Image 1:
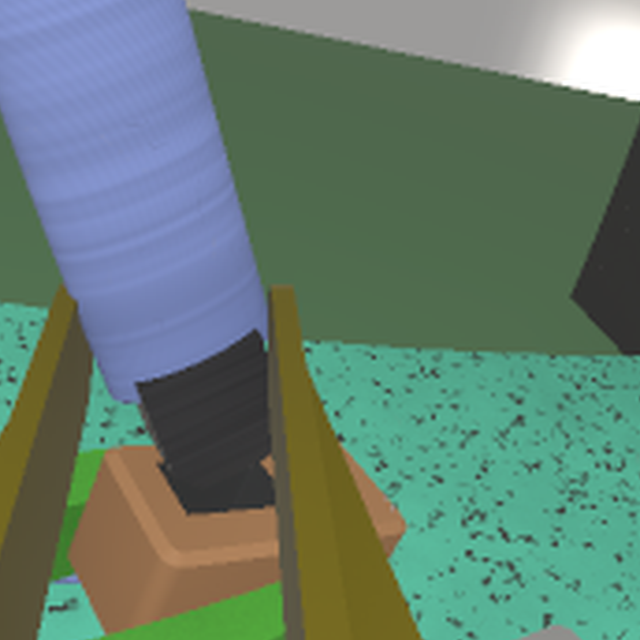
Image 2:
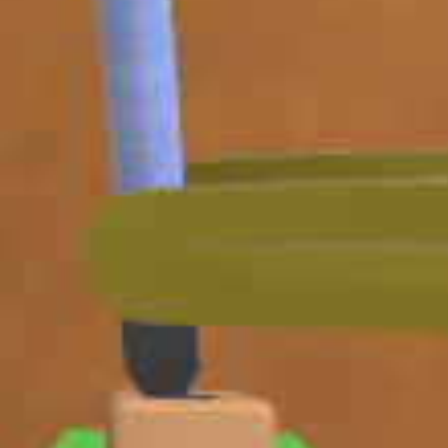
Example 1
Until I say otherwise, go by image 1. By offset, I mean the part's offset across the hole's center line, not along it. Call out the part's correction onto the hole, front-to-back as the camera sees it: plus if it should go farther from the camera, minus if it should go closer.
-1.5 mm

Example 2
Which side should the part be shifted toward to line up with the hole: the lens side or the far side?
the lens side

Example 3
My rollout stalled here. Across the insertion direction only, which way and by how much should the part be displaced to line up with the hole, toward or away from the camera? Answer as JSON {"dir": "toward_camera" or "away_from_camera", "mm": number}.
{"dir": "toward_camera", "mm": 1.5}

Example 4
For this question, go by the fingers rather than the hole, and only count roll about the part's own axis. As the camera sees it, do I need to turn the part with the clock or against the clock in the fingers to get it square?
with

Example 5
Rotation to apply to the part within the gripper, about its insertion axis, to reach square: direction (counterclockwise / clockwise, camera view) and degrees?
clockwise, 24°

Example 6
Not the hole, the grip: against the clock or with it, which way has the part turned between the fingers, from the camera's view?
against

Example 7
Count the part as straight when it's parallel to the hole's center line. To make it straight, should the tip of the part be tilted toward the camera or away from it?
The tip should be tilted 18° toward the camera.

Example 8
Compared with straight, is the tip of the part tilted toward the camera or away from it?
The tip is tilted 18° away from the camera.

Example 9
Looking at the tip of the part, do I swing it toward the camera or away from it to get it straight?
Toward

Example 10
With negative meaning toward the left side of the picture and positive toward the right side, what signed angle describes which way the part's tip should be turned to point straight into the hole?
-28°

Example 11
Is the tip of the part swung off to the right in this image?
Yes.

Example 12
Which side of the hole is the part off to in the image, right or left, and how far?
Left, 1.1 mm
